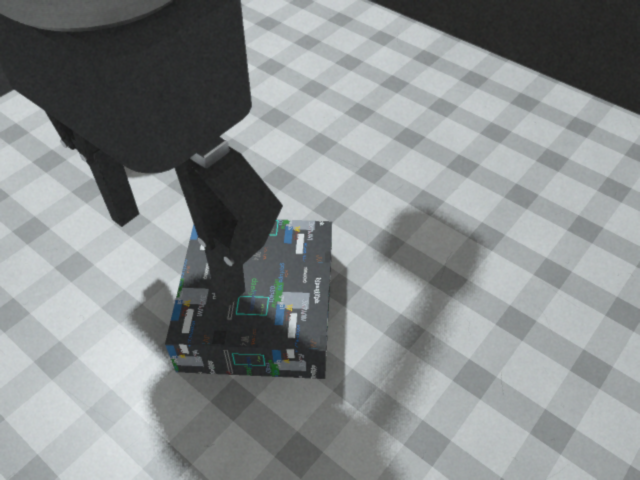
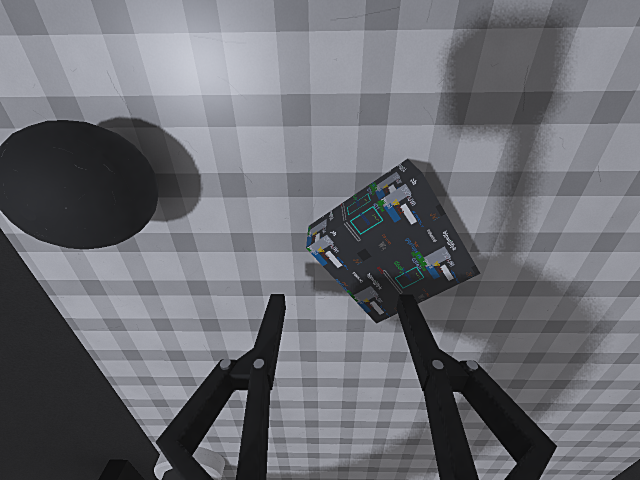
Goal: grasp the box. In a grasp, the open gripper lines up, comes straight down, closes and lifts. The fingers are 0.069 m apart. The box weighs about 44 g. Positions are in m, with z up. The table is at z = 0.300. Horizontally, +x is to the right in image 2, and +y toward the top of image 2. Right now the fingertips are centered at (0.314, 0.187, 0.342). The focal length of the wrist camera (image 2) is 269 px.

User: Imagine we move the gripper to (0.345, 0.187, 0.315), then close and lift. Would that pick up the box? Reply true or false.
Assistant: false

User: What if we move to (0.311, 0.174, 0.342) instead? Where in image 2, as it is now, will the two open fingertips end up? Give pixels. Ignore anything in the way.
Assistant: (280, 316) and (388, 317)

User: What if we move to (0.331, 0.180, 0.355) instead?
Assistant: (311, 326) and (429, 327)

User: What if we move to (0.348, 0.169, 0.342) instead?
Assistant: (338, 322) and (444, 323)

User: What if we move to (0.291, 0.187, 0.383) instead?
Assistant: (228, 360) and (369, 360)
